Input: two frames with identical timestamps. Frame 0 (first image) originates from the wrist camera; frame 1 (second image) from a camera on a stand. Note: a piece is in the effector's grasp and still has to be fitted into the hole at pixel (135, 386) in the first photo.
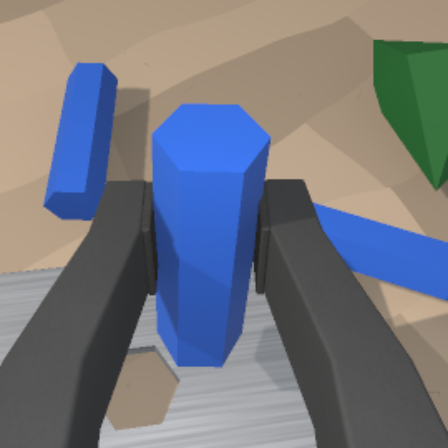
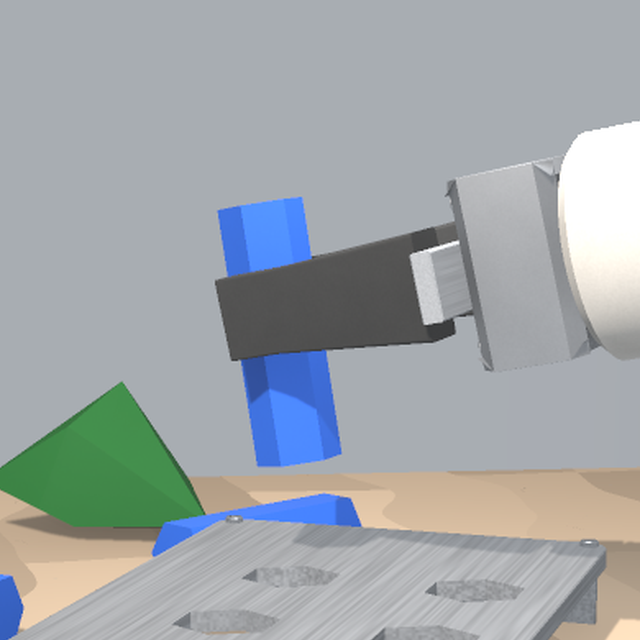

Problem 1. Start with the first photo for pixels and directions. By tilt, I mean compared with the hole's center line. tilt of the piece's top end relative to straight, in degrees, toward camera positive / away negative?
-10°

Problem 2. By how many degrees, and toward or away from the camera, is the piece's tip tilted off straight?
10 degrees, toward the camera.

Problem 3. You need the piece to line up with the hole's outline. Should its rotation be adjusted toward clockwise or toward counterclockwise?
It should be adjusted toward counterclockwise.

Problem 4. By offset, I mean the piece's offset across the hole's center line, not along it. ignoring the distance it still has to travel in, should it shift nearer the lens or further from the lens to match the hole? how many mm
nearer the lens, 5.2 mm

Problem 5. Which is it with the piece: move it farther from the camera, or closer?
Move it closer to the camera, 5.2 mm.

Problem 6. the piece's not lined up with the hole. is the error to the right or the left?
to the right

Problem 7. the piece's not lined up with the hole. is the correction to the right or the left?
to the left
